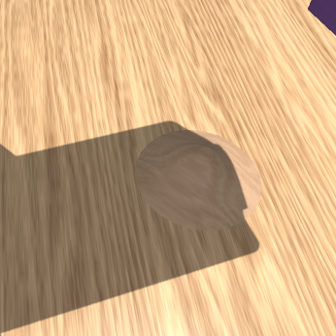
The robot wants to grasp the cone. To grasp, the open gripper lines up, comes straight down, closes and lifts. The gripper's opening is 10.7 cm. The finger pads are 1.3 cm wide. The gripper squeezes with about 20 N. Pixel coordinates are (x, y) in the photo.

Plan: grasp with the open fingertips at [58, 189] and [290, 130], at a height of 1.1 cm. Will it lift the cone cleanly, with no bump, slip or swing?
No.
